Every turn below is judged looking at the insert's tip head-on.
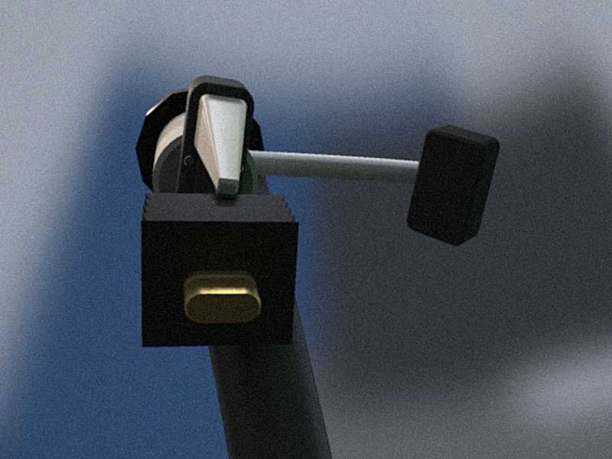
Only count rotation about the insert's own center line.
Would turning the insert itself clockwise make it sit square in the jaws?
Yes
